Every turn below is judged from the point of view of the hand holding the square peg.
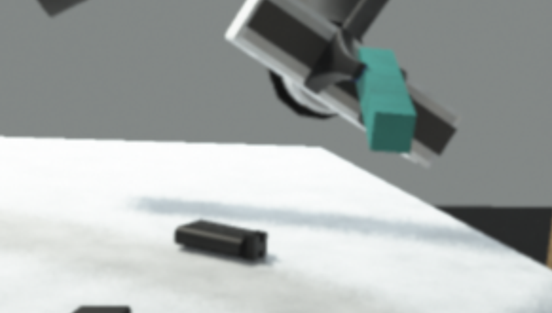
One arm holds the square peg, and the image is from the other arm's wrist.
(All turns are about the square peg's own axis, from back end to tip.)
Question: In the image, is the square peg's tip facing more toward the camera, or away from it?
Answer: toward
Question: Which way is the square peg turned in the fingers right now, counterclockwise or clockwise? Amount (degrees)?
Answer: clockwise, 29°
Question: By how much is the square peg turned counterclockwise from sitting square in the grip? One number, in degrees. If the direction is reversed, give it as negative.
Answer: -29
